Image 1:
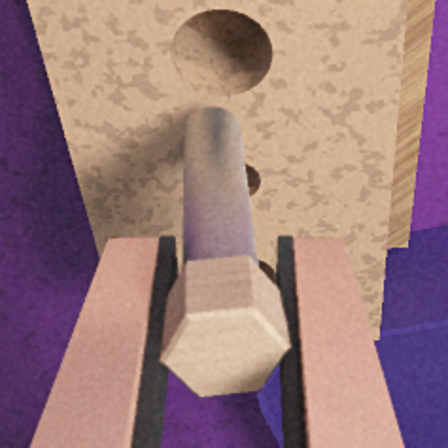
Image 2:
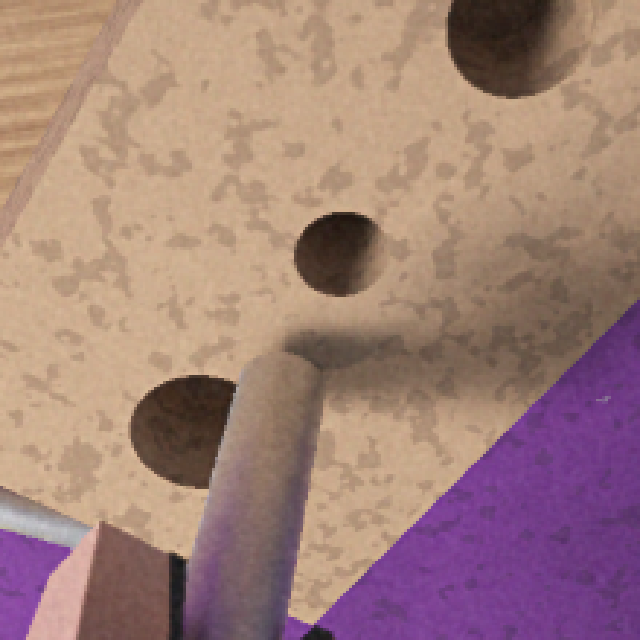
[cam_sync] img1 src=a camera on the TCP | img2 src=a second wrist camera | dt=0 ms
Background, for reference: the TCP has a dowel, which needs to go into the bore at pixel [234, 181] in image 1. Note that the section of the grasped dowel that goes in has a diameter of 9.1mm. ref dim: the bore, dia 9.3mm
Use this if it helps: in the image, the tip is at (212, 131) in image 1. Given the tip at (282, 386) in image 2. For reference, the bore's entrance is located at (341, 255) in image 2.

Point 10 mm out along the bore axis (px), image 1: (233, 221)
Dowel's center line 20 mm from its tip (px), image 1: (216, 201)
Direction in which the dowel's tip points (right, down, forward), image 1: [-0.07, -0.46, 0.89]
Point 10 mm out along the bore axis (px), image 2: (348, 309)
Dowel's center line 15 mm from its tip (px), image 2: (258, 492)
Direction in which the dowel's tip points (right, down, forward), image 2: [0.16, -0.66, 0.73]
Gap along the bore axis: 3.4 mm
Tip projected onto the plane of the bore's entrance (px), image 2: (282, 367)
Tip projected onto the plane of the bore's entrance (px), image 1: (213, 118)
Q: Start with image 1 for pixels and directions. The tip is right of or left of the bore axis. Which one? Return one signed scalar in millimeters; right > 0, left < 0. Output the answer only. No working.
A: -4.1
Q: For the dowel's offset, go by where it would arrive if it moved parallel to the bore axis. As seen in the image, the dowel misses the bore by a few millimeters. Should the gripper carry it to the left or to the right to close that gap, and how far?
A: To the right, 4.1 mm
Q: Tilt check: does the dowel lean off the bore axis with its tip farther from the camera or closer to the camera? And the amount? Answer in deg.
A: 10 deg farther
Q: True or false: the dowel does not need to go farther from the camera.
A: False
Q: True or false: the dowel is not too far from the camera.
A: True
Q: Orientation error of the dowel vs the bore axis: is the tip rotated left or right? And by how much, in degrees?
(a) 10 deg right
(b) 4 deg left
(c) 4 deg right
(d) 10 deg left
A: b
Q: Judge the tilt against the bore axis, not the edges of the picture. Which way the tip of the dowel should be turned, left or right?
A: It should be turned to the right.
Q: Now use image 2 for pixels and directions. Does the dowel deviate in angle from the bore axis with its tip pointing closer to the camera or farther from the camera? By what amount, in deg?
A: 5 deg closer
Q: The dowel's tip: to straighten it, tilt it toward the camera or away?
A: Away, by 5°.
